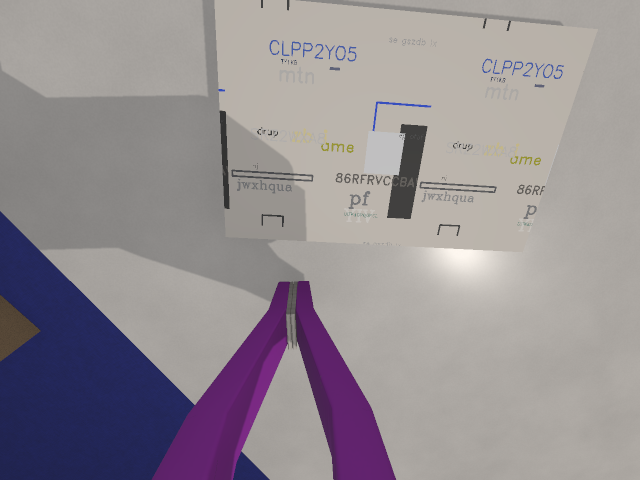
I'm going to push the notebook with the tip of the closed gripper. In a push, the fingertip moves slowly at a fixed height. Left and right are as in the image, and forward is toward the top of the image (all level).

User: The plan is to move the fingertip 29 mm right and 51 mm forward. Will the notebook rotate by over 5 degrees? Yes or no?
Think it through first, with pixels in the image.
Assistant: The push goes from (294, 296) to (354, 199).
In the image, it goes mostly up.
The center of mass is at (389, 142).
The push's line passes through the center of mass.
Pushing up, through the center of mass, slides it with almost no turn.
Answer: No

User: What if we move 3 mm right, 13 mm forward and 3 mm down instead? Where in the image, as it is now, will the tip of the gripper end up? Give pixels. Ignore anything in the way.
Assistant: (299, 272)

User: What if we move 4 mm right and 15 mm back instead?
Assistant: (302, 320)
